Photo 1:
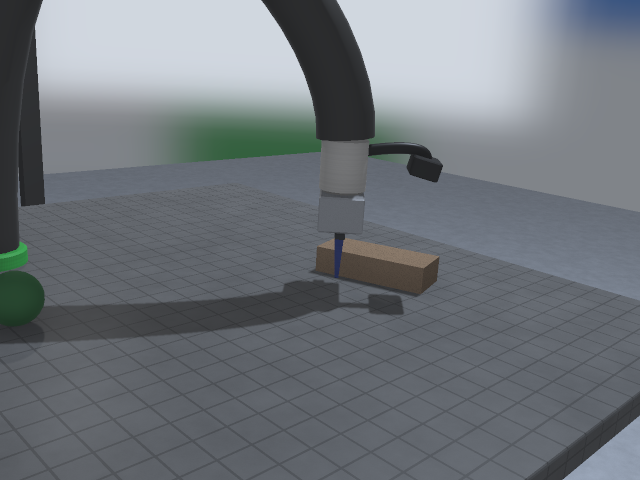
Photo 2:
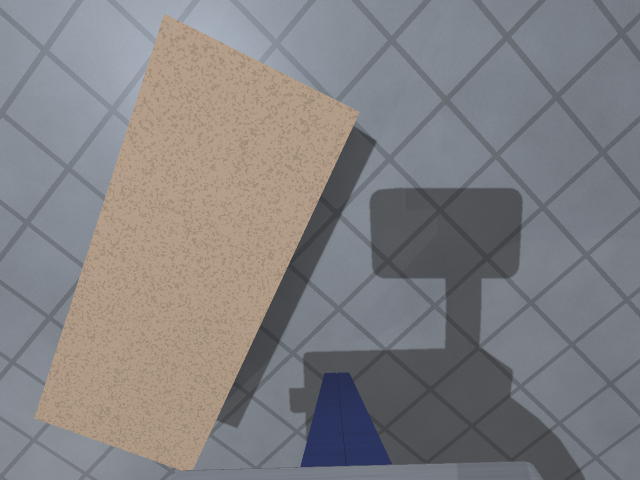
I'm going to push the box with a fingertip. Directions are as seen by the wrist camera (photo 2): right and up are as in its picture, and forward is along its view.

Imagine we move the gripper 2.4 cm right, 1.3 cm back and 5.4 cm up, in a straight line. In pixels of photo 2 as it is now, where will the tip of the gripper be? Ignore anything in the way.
[397, 257]

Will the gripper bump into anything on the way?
No

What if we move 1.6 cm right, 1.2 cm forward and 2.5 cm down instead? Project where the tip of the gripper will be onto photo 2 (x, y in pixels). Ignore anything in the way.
[369, 418]

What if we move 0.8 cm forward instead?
[335, 369]
